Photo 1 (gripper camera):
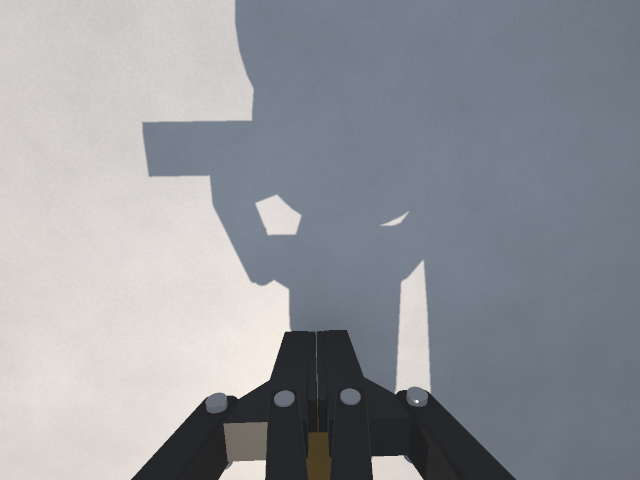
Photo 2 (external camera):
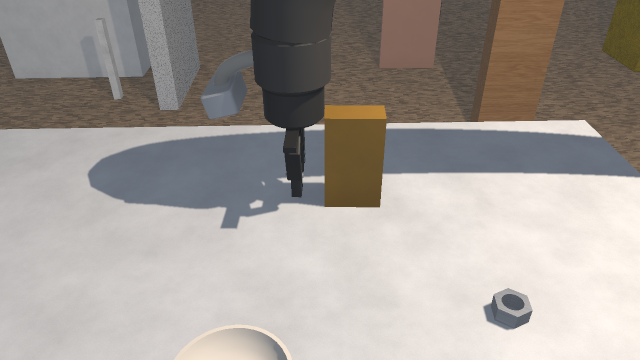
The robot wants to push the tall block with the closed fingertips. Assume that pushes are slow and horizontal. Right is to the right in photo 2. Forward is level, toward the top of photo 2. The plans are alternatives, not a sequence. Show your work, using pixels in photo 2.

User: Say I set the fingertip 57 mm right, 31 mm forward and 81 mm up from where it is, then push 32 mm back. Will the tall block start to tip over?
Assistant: Center of mass: (353, 157)
Path: (352, 107) to (353, 122)
The push is 90 mm up, and the edge of the base is 14 mm past the center of mass.
Tipping takes table friction over about 0.2, and most tables have more.
Answer: Yes

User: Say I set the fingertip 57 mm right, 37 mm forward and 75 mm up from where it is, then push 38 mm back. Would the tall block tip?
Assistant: Center of mass: (353, 157)
Path: (352, 110) to (354, 127)
The push is 84 mm up, and the edge of the base is 14 mm past the center of mass.
Tipping takes table friction over about 0.2, and most tables have more.
Answer: Yes
